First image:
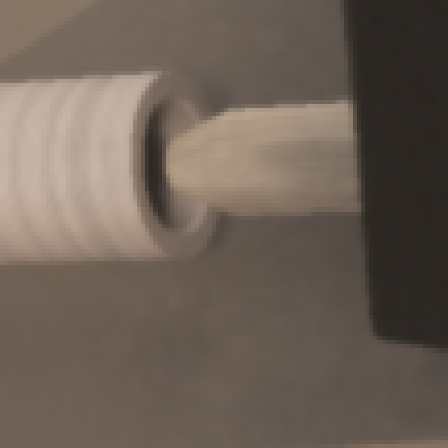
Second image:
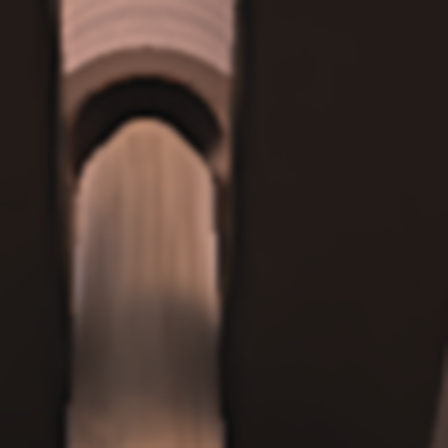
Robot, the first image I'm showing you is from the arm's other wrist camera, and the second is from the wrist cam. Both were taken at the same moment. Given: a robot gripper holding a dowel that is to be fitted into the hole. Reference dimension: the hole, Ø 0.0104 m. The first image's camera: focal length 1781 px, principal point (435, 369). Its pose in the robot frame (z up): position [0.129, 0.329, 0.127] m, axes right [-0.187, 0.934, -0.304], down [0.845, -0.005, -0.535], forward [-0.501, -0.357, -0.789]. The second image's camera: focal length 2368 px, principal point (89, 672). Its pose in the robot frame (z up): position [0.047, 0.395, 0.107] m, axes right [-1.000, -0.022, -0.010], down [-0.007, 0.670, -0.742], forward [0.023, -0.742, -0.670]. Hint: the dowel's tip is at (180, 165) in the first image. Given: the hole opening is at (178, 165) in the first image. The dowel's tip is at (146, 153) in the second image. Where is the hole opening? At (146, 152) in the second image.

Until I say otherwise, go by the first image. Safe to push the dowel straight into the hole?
Yes. It's lined up and straight, so guide it straight in.
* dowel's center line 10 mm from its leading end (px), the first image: (291, 159)
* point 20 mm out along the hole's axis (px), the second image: (144, 324)
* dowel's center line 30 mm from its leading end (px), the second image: (145, 425)
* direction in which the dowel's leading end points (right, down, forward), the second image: [0.02, -0.67, 0.74]
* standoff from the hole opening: 0.2 mm
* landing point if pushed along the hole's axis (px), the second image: (146, 152)
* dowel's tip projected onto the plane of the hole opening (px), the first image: (178, 166)

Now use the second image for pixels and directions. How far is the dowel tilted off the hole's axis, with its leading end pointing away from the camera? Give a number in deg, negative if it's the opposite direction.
0
